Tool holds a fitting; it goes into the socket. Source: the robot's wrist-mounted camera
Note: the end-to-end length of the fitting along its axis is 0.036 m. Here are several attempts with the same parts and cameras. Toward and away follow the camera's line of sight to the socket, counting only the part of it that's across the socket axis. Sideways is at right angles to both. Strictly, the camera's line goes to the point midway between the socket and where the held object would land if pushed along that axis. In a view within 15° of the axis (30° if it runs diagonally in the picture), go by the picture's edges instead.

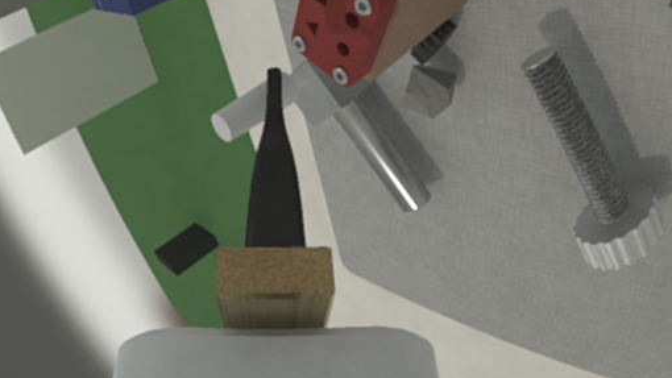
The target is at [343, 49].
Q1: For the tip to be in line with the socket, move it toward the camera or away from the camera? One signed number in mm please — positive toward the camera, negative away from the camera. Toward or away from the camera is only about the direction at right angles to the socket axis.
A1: 0.1

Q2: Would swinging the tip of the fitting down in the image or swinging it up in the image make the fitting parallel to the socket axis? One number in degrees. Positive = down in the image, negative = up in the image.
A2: -1

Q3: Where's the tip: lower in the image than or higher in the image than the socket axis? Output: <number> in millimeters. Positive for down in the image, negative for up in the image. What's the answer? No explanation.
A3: 0.1
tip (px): [303, 76]
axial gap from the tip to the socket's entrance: 21.7 mm

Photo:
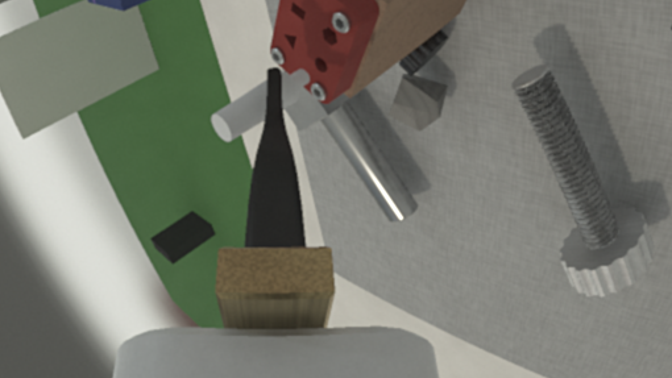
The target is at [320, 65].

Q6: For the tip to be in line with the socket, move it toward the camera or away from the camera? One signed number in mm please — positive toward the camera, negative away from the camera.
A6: 0.0

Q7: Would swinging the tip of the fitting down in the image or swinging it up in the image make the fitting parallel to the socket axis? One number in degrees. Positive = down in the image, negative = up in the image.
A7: 0

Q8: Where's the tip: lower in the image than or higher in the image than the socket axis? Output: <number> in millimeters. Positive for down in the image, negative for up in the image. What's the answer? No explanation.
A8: 0.0
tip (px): [303, 76]
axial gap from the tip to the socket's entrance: 8.7 mm

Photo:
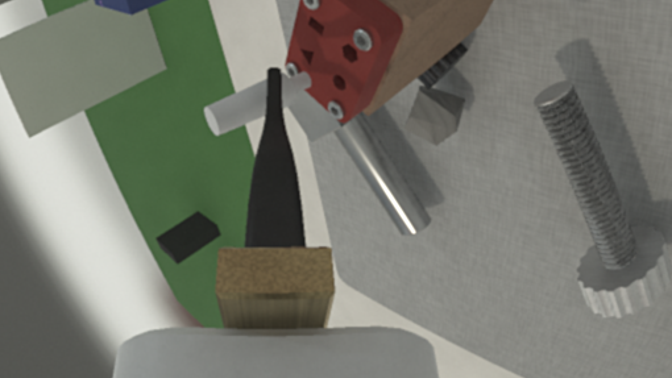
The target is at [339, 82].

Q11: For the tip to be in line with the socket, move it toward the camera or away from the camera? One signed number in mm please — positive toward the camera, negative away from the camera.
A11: 6.7

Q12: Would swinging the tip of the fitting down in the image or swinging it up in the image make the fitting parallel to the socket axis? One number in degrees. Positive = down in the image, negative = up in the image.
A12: -7

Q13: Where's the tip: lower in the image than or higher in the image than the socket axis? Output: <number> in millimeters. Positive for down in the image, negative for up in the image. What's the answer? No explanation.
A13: -7.0
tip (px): [306, 79]
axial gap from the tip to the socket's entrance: 5.8 mm
